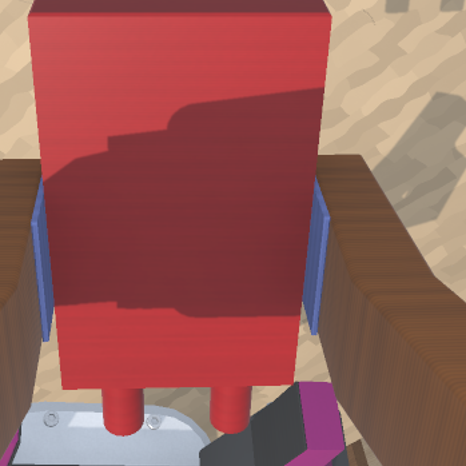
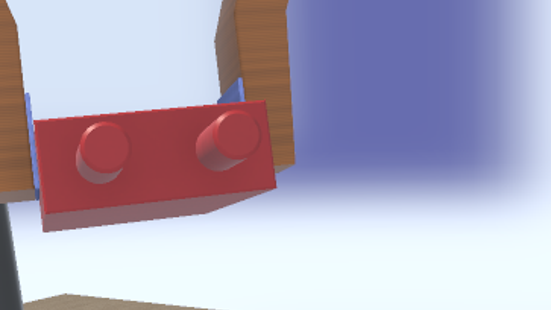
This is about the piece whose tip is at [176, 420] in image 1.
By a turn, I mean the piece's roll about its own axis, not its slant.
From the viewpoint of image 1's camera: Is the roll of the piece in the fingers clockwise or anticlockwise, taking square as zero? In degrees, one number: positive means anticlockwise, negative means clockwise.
-0.6
